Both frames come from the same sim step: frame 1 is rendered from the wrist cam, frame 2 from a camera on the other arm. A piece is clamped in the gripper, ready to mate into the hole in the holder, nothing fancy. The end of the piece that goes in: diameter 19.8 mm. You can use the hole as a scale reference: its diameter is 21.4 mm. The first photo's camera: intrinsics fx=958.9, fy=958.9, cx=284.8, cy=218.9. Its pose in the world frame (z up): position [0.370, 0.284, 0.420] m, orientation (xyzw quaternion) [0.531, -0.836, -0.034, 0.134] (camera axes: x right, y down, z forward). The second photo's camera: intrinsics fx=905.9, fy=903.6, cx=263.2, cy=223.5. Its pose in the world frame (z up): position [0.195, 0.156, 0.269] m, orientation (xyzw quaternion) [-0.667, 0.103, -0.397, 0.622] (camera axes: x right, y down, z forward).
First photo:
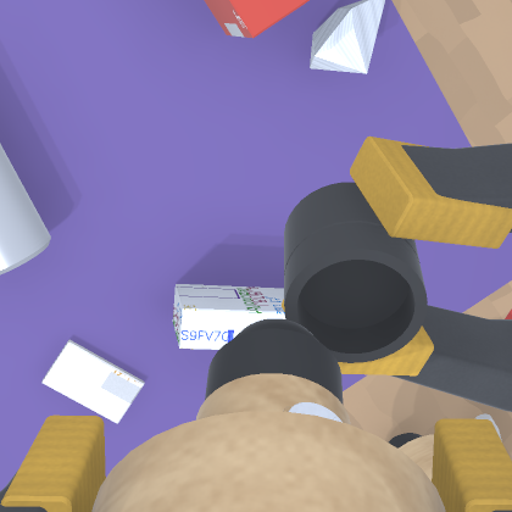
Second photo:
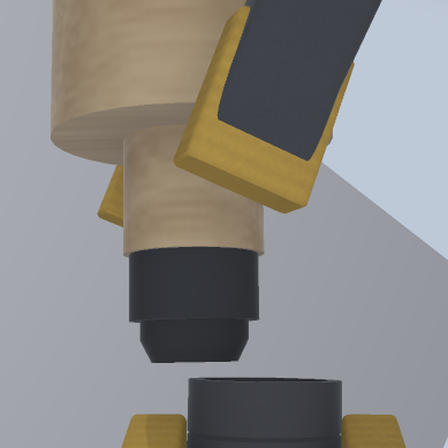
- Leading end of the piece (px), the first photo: (275, 351)
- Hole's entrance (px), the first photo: (355, 308)
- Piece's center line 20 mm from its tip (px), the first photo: (272, 432)
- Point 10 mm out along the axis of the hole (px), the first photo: (359, 343)
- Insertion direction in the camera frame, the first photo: [-0.01, -0.53, 0.85]
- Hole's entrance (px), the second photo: (265, 379)
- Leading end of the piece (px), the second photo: (194, 362)
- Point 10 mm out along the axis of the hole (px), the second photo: (266, 320)
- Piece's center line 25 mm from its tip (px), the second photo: (193, 226)
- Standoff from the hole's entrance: 2.6 mm
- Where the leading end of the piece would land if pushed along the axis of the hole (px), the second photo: (194, 376)
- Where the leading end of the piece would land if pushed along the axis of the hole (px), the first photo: (275, 342)

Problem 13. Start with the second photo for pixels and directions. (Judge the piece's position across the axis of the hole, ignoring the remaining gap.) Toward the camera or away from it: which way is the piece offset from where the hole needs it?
Away

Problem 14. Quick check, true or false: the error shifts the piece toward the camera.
False

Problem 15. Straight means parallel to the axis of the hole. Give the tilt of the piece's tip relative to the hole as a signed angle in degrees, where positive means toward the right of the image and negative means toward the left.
+2°

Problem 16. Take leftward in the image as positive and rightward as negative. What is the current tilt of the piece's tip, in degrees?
-2°

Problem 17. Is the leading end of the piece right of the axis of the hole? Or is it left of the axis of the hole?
Left

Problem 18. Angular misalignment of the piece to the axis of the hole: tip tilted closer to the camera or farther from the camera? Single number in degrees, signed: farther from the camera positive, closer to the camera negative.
-1

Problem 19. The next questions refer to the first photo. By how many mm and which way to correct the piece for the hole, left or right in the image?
14.9 mm right

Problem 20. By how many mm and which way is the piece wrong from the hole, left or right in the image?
14.9 mm left

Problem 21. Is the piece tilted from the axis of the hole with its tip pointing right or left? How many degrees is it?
1° right

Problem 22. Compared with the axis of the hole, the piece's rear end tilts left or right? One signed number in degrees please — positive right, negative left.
-1
